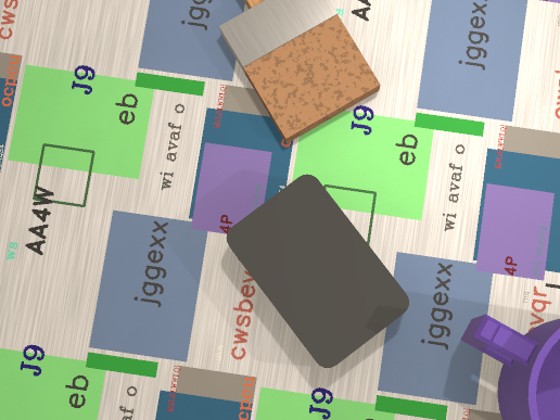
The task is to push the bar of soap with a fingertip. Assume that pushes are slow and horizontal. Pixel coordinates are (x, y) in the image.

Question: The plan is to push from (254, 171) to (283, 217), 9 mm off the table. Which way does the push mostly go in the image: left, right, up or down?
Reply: down

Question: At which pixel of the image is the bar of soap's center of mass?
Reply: (317, 272)

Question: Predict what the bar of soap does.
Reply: It slides along with almost no turn.
